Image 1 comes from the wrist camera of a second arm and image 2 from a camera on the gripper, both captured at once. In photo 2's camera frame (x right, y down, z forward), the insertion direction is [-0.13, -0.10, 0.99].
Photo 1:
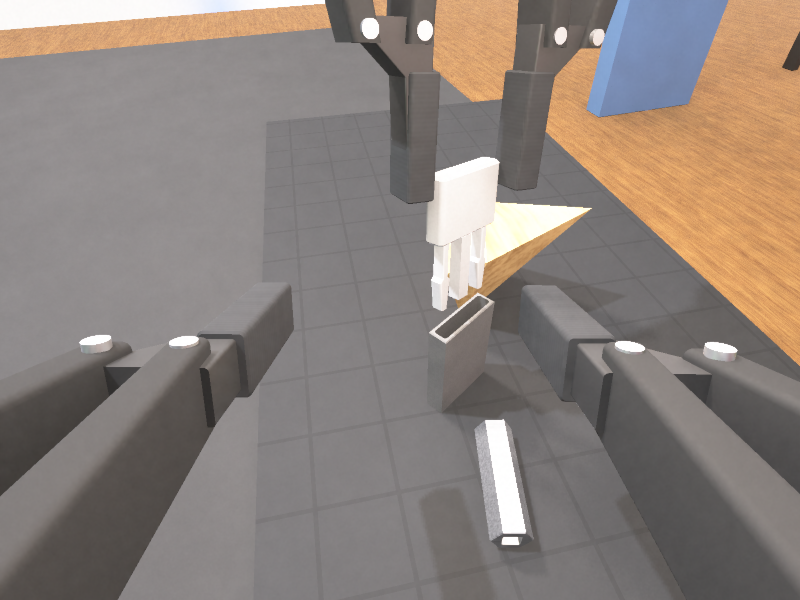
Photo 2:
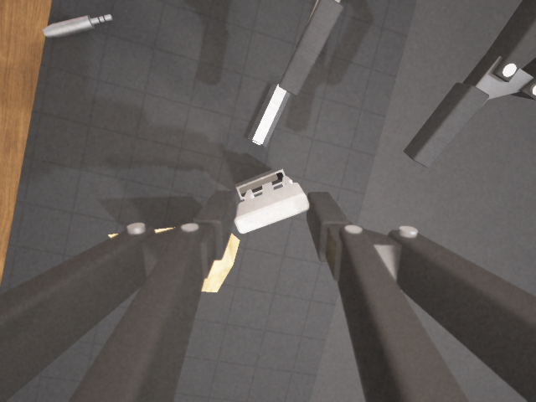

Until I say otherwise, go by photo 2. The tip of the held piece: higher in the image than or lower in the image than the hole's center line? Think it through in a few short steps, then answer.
Tip at [268, 186], hole at [262, 184]
Gap along the axis ≈ 10.8 mm
Pushed straight in, it lands at [265, 186]
Its miss has a component of 1.7 px toward the bottom of the picture
Scale that way ≈ 1.61 px/mm
Offset = 1.7 / 1.61 = 1.1 mm
=> lower
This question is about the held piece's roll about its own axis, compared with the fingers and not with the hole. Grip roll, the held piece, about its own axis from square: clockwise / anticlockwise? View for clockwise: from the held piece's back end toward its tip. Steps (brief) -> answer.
Across its tip, its midline runs from [248, 194] to [288, 179]
Square in the fingers, that would run from [246, 186] to [289, 186]
So it's rolled about 21° anticlockwise
=> anticlockwise
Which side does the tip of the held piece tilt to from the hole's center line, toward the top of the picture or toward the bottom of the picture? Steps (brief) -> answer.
Tip at [268, 186]
30 mm back along its center line: [270, 201]
If it were straight, that would be at [275, 190]
The difference has a component of 11.3 px toward the bottom of the picture
At about 2.07 px/mm, that's 11.3 / 2.07 = 5.5 mm
Its back end leans asin(5.5 / 30) = 11° that way, so its tip points toward the top of the picture
=> up
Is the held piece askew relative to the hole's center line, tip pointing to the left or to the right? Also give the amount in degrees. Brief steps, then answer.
Tip at [268, 186]
30 mm back along its center line: [270, 201]
If it were straight, that would be at [275, 190]
The difference has a component of 5.6 px to the left
At about 2.06 px/mm, that's 5.6 / 2.06 = 2.7 mm
Its back end leans asin(2.7 / 30) = 5° that way, so its tip points to the right
=> right, 5°
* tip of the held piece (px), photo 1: [458, 296]
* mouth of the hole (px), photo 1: [462, 316]
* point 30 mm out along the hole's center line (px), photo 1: [468, 256]
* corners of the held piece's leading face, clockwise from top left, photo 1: [432, 306], [472, 282], [482, 286], [442, 311]
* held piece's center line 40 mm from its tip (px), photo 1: [463, 195]
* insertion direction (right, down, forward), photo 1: [0.02, 0.74, 0.67]
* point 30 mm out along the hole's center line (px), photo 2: [268, 186]
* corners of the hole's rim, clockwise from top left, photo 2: [238, 188], [281, 171], [285, 180], [242, 197]
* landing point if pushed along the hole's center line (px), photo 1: [456, 316]
